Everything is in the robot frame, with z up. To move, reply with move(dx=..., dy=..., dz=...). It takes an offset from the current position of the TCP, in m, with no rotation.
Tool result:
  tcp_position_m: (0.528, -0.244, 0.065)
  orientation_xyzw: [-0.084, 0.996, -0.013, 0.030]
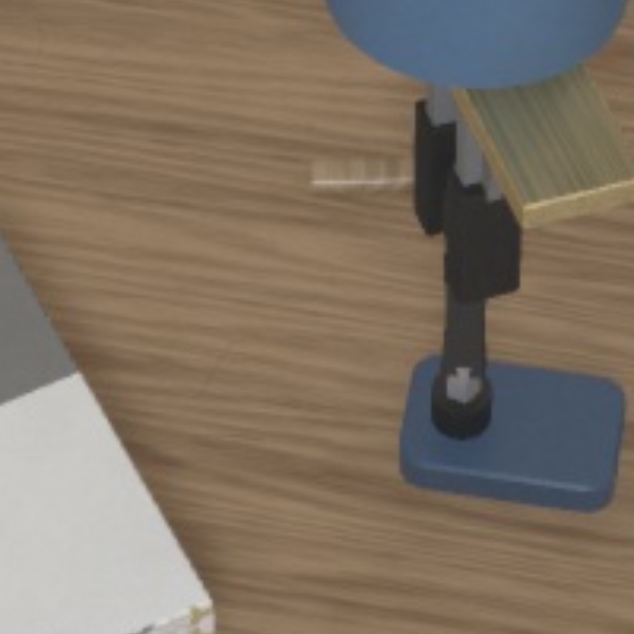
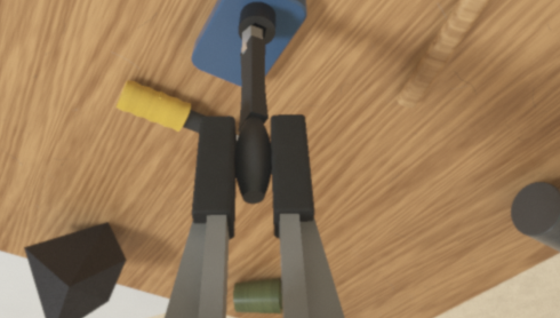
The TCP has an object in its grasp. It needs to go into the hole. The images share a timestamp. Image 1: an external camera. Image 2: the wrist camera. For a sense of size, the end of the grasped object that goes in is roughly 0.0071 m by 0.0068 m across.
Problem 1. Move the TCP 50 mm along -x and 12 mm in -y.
move(dx=-0.050, dy=-0.012, dz=0.000)
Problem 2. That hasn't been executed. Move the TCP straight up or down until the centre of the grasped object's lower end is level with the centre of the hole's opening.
move(dx=0.000, dy=0.000, dz=-0.002)
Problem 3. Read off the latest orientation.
[-0.084, 0.996, -0.013, 0.030]
